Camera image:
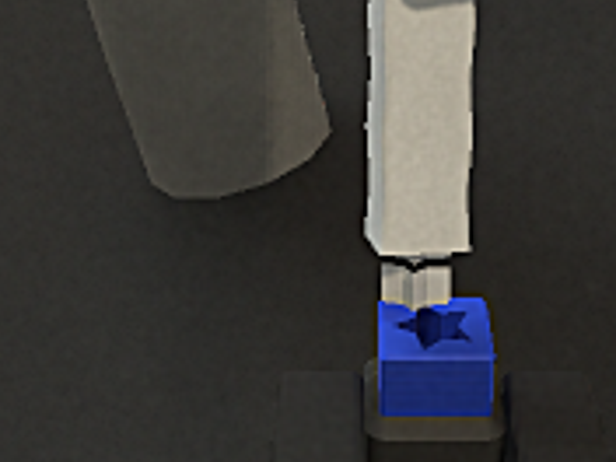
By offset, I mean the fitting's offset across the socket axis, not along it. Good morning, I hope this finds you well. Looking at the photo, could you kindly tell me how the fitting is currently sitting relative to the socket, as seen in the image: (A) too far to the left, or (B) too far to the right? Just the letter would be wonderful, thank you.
A
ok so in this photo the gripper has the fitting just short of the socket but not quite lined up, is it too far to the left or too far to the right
too far to the left
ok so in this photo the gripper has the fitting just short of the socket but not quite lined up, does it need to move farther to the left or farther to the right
farther to the right
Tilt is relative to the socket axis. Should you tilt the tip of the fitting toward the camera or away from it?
away
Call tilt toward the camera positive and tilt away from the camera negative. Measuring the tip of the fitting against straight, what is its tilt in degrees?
+13°
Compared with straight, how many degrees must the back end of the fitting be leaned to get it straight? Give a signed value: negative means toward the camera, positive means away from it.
-13°
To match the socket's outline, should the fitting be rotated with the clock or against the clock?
with
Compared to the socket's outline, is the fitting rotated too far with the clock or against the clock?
against
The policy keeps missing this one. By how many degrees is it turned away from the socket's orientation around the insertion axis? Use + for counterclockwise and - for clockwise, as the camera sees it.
11°
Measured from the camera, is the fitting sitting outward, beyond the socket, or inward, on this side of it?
Inward
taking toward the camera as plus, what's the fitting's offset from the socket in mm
+0.9 mm
